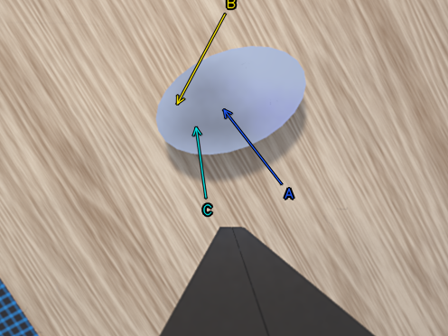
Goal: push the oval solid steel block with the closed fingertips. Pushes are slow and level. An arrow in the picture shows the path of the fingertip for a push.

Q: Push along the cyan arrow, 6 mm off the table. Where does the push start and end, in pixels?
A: From [205, 197] to [196, 127]

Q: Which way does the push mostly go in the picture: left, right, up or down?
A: up

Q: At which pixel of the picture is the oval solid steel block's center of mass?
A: [229, 100]

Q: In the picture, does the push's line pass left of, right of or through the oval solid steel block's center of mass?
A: Left of it

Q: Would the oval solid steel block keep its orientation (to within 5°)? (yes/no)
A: no
